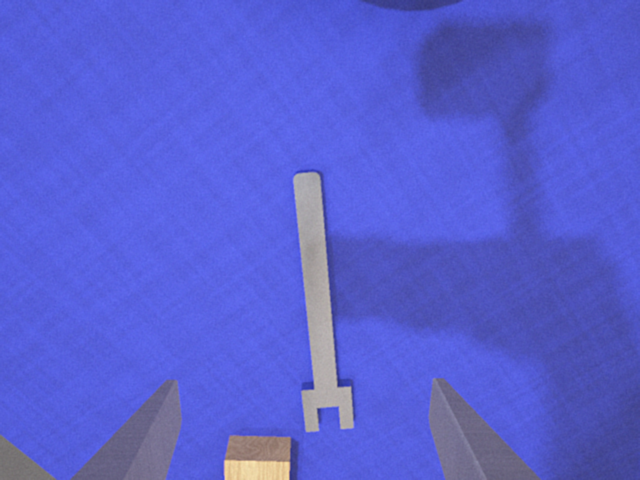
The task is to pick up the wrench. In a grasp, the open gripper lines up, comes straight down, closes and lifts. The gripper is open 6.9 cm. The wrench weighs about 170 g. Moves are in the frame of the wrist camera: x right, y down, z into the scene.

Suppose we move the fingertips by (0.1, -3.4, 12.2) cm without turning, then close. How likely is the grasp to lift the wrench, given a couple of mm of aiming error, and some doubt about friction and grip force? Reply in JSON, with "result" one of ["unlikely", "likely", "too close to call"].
{"result": "unlikely"}

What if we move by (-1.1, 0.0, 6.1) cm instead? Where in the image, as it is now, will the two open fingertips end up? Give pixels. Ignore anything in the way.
(197, 348) and (367, 347)

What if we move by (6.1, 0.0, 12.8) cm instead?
(362, 320) and (487, 319)

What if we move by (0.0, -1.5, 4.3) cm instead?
(214, 320) and (403, 319)

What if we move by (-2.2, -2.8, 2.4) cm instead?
(135, 289) and (347, 288)
